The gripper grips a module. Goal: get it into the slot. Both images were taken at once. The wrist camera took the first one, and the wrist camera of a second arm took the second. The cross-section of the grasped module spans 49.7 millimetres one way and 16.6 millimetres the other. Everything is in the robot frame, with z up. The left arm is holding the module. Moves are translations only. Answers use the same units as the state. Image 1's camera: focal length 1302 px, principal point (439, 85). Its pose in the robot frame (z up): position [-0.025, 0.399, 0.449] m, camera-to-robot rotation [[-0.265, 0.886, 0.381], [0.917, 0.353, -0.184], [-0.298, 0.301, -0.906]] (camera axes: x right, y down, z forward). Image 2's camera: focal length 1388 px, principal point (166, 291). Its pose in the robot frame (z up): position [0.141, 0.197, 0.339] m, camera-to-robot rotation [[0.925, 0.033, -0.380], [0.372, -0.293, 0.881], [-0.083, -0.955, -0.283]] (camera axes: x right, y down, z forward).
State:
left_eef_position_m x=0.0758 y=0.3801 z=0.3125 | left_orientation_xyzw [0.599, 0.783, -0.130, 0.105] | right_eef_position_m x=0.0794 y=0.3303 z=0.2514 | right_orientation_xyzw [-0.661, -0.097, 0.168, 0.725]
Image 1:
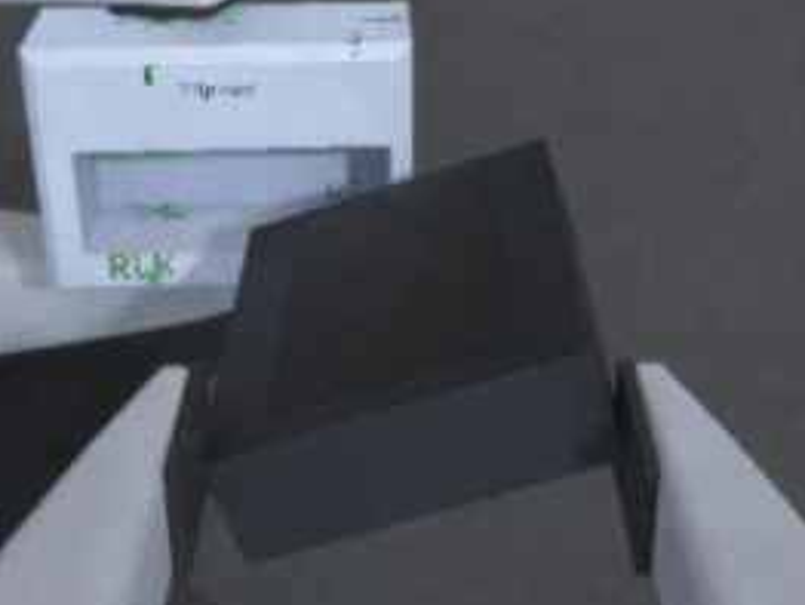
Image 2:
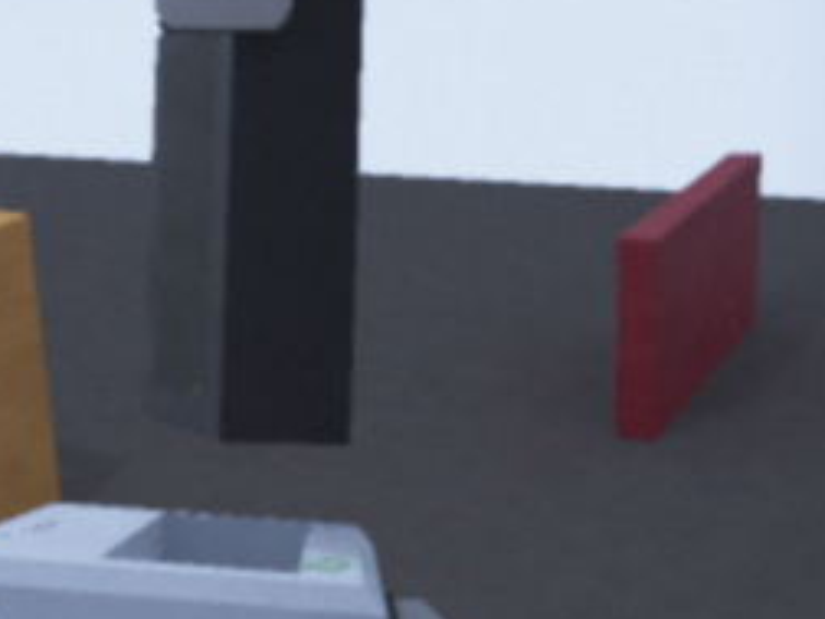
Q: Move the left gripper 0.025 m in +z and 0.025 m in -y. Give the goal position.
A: x=0.0758 y=0.3551 z=0.3375
